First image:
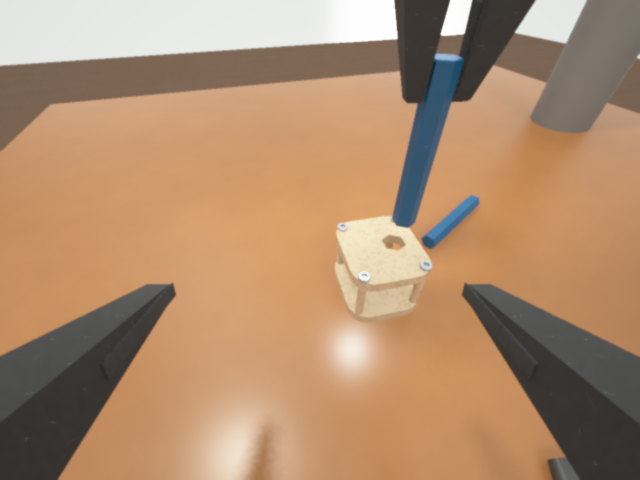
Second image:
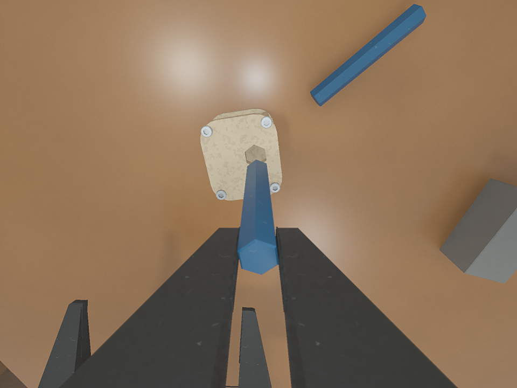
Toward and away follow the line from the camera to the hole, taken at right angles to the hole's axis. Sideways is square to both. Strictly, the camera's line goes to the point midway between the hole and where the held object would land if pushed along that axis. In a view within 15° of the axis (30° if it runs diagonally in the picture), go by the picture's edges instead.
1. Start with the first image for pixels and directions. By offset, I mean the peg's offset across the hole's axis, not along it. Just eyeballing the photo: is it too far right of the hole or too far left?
It's too far right.

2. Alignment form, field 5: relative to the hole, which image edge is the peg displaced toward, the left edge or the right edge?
Right edge

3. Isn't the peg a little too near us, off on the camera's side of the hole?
Yes

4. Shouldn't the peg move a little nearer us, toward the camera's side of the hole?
No

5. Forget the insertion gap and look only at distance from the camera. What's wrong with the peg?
Too close to the camera.
